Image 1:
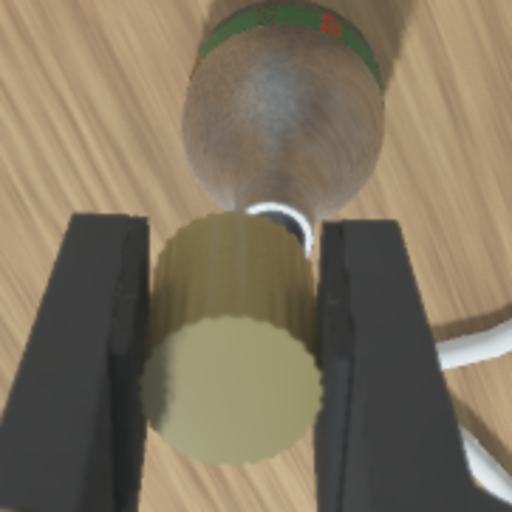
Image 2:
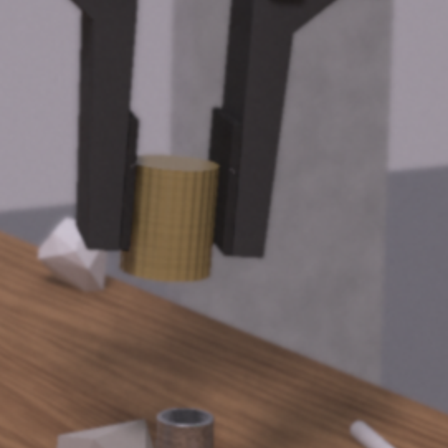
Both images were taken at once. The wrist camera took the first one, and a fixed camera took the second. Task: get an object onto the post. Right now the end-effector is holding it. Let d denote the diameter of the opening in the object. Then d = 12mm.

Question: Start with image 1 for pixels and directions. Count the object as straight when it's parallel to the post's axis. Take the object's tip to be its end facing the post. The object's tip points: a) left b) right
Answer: a
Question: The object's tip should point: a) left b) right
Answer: b
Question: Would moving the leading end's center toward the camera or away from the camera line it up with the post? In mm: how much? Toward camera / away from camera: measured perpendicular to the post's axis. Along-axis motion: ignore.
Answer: 8.5 mm away
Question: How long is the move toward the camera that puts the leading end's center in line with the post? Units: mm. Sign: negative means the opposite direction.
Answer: -8.5
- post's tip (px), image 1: (271, 240)
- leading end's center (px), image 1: (233, 282)
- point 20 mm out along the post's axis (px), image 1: (263, 322)
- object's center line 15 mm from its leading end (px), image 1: (231, 358)
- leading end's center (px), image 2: (164, 271)
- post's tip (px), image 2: (185, 416)
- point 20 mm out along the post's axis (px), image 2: (187, 313)
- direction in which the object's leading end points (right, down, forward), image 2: [-0.07, 0.99, 0.12]
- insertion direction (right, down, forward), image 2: [-0.01, 0.99, 0.13]
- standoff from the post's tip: 26.0 mm
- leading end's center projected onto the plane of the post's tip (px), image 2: (162, 402)
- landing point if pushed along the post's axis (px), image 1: (248, 177)
